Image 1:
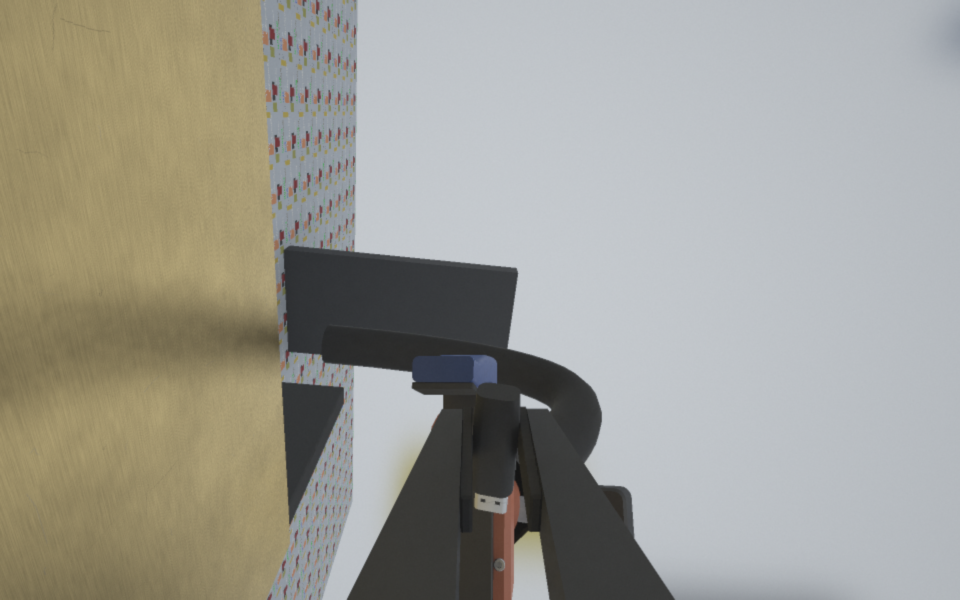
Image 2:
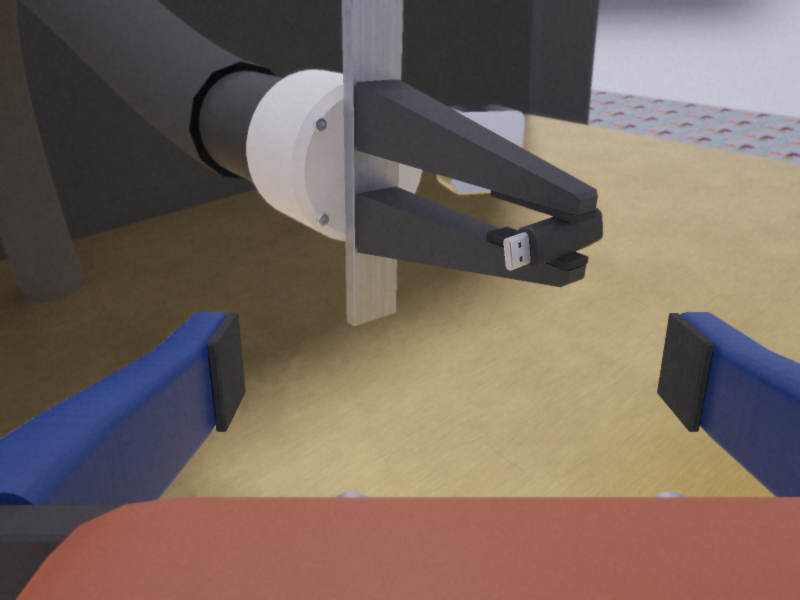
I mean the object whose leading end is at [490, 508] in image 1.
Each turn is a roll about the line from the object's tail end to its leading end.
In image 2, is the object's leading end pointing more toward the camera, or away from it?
Toward
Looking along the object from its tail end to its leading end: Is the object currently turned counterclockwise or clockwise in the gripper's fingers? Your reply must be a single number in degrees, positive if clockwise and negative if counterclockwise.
12
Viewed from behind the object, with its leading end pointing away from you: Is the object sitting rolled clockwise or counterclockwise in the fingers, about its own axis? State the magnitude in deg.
Clockwise, 12°
